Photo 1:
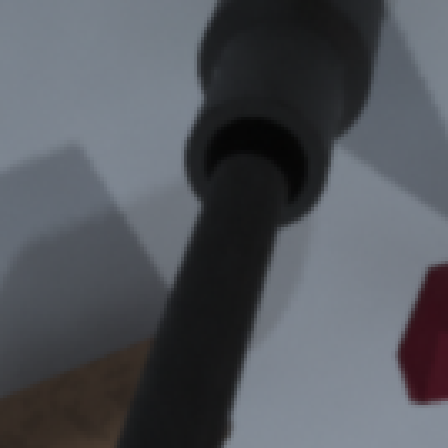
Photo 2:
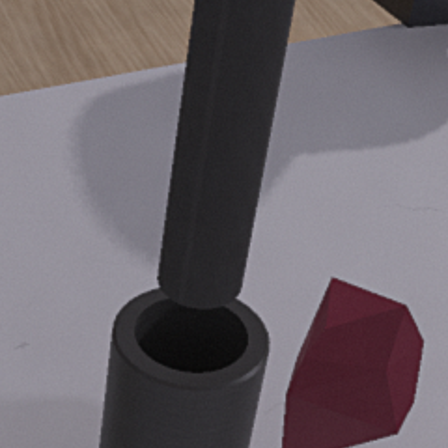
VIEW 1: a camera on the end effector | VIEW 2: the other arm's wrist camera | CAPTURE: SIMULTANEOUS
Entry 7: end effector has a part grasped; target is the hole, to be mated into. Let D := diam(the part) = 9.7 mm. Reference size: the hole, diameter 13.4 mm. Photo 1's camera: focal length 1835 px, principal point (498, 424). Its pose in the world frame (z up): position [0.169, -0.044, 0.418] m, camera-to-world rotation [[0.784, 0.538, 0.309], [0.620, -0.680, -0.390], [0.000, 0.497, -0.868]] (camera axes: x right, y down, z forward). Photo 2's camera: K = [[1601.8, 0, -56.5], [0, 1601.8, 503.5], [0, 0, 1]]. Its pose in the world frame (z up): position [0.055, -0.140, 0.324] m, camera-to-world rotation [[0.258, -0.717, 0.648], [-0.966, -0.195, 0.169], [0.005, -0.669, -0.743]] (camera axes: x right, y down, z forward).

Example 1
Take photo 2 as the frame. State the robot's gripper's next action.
It's lined up and straight, so push it straight in.
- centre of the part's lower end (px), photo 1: (248, 190)
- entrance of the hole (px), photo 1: (255, 165)
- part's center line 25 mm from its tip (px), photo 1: (222, 276)
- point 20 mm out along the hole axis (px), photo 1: (236, 229)
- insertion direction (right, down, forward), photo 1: [0.00, -0.50, 0.87]
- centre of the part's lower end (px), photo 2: (199, 280)
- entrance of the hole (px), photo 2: (191, 333)
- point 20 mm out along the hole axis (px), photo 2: (213, 195)
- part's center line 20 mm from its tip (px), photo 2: (223, 133)
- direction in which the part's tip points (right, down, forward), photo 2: [-0.01, 0.67, 0.74]
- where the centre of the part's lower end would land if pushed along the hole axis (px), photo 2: (191, 333)
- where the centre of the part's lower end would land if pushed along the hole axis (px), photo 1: (255, 165)
